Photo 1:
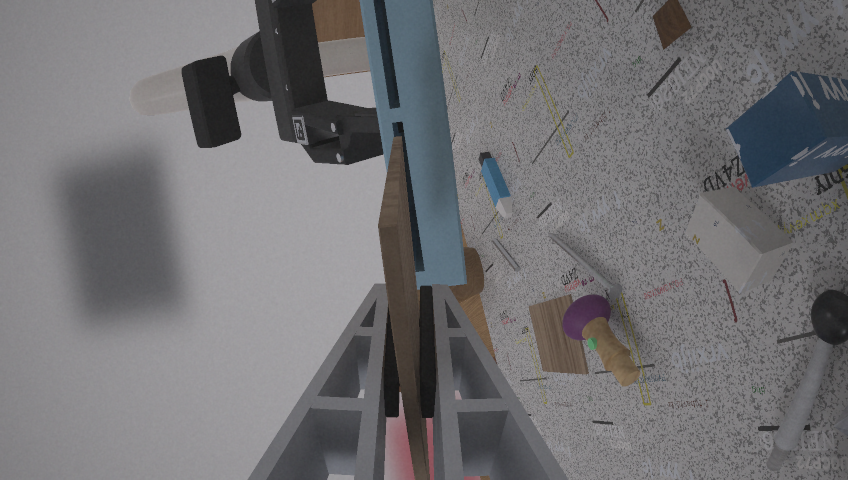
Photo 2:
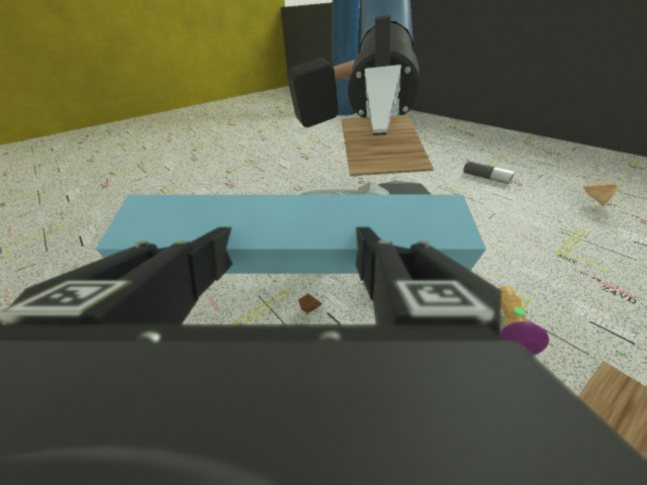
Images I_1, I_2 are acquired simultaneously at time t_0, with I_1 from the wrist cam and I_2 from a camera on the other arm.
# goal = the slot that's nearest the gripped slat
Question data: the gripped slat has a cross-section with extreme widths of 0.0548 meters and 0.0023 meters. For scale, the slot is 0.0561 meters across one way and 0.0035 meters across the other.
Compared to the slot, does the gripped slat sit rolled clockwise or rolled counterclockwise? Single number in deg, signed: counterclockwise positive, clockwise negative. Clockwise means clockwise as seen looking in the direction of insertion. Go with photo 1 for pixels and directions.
-3
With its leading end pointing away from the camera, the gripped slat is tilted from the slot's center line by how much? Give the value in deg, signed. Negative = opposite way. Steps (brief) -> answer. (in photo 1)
If it were straight, the gripped slat would be seen about 22° from end-on
It's seen about 20° from end-on
Its tail end leans 22 - 20 = 2° toward the camera, so its leading end points away from the camera
So: 2
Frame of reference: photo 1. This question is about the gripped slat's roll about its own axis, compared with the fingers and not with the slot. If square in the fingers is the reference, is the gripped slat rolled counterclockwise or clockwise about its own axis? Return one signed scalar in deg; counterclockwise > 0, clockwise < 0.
6
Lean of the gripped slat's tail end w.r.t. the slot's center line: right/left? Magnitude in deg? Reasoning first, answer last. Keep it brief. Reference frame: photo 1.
Leading end at (407, 229)
50 mm back along its center line: (408, 318)
If it were straight, that would be at (397, 327)
The difference has a component of 10.5 px right
At about 5.2 px/mm, that's 10.5 / 5.2 = 2.0 mm
Its tail end leans asin(2.0 / 50) = 2° that way, so its leading end points left
So: right, 2 deg
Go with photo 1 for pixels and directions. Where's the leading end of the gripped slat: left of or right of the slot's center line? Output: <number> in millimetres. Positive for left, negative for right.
-0.3
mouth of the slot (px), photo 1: (409, 200)
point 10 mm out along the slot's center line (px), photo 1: (408, 210)
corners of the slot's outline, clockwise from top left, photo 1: (391, 122), (402, 121), (424, 271), (415, 272)
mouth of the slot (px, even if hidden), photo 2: (398, 200)
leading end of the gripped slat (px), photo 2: (391, 172)
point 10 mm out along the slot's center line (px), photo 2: (396, 189)
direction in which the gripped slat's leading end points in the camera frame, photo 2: [0.04, 0.76, -0.65]
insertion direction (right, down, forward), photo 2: [0.00, 0.79, -0.61]
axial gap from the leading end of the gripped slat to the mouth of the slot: 27.1 mm
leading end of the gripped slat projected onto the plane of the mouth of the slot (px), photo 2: (397, 201)
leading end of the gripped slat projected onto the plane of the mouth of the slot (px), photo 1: (410, 199)
